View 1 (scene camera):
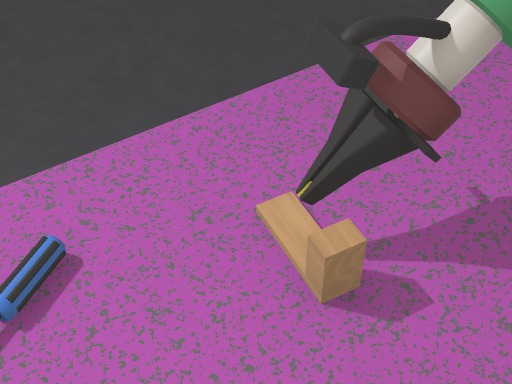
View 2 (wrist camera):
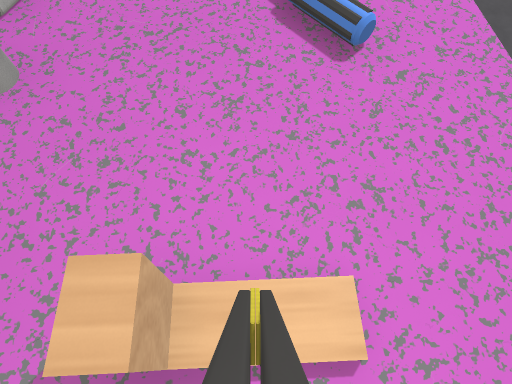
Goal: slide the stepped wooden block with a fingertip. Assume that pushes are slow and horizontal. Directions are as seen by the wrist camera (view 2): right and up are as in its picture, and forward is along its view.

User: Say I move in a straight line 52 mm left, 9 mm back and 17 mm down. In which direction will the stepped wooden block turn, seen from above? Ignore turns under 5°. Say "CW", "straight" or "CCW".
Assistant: CW

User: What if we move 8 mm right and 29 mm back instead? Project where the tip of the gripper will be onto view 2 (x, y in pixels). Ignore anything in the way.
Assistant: (286, 345)

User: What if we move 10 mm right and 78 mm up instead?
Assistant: (282, 83)
